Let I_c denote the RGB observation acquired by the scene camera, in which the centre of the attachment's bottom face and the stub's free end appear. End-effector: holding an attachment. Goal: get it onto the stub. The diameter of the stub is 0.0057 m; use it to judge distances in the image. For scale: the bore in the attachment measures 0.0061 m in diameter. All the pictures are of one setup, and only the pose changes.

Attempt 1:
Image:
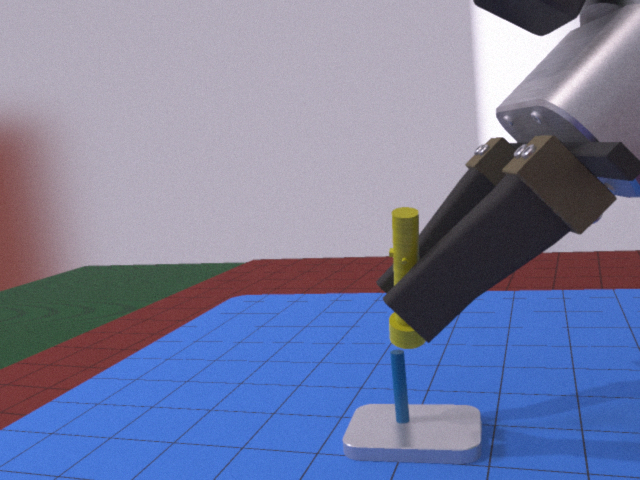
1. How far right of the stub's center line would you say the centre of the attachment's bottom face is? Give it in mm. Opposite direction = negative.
4.9
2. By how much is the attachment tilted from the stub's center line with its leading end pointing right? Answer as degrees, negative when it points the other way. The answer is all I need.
-2.4
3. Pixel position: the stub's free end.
(397, 351)

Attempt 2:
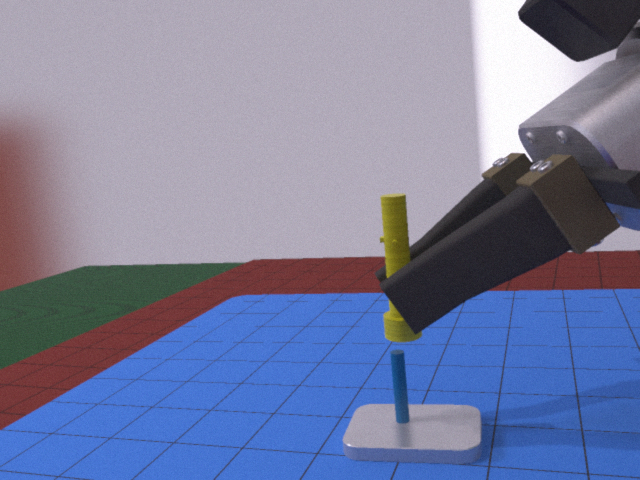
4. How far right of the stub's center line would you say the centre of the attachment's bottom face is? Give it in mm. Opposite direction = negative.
3.2
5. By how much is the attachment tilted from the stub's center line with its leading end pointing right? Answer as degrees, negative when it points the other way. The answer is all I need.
-0.4
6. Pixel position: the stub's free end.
(397, 351)

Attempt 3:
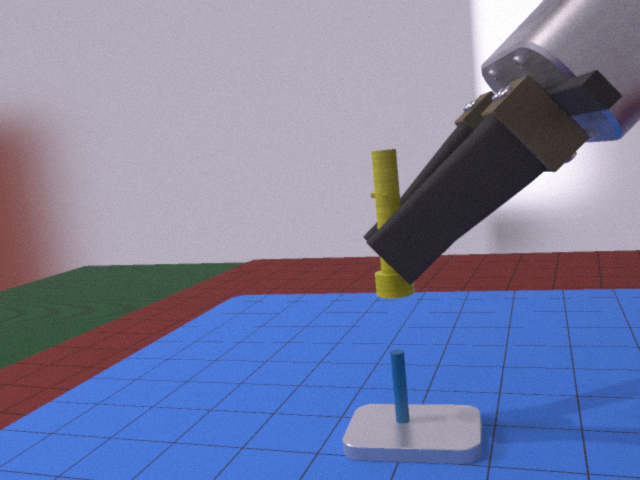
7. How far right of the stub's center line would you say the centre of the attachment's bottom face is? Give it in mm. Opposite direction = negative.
1.4
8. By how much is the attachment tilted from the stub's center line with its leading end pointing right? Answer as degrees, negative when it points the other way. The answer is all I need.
0.0
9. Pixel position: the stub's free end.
(397, 351)

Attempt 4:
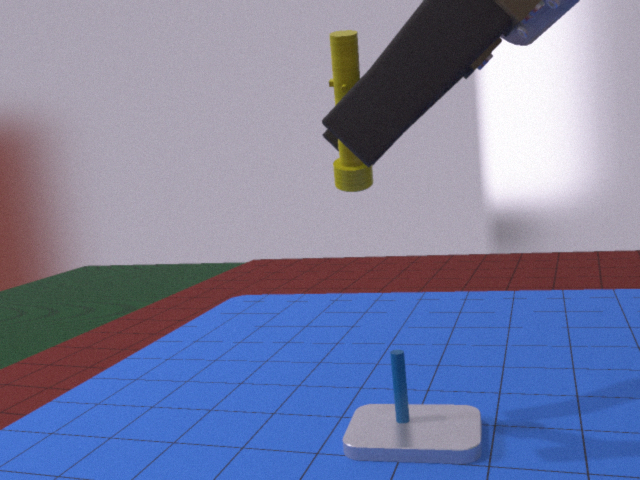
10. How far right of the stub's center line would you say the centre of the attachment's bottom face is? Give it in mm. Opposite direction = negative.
-11.2
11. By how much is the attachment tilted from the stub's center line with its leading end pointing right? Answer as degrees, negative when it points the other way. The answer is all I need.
-1.5
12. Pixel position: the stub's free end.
(397, 351)

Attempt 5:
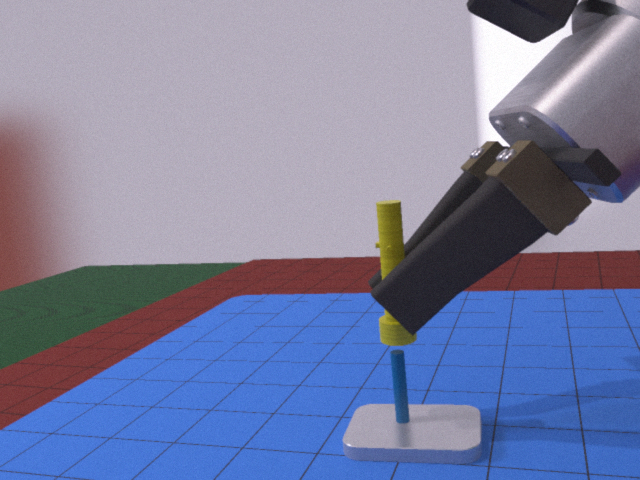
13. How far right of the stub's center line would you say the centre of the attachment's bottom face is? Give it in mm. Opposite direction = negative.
1.1
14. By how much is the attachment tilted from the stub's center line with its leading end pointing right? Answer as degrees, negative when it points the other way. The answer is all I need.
-0.5
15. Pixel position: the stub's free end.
(397, 351)

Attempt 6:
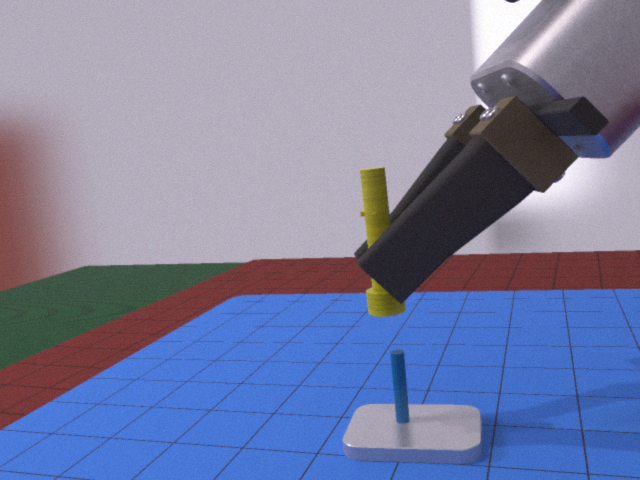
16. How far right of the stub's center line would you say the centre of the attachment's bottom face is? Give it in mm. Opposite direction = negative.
-2.6
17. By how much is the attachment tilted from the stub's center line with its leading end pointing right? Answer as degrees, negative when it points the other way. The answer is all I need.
1.0
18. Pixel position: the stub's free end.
(397, 351)
